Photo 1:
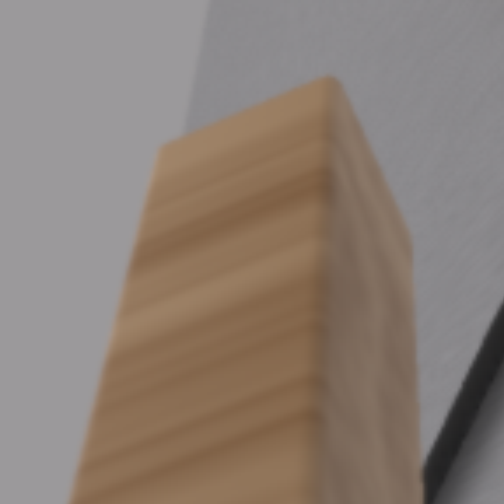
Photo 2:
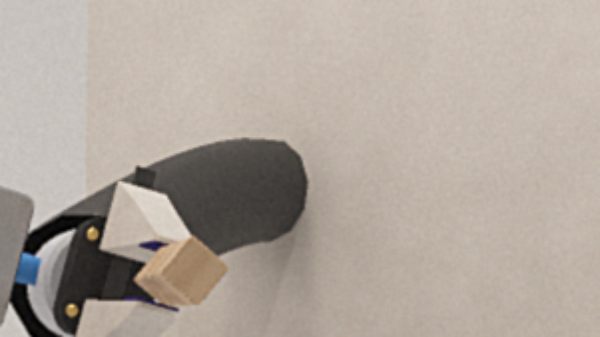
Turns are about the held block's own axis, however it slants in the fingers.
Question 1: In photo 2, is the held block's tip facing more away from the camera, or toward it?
Toward
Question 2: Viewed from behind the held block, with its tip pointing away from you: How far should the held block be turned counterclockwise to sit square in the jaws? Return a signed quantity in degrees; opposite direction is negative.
-24
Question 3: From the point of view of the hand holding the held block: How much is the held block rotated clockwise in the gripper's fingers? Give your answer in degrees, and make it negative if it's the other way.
-24
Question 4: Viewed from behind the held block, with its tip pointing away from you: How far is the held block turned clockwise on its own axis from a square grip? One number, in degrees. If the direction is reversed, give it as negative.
-24
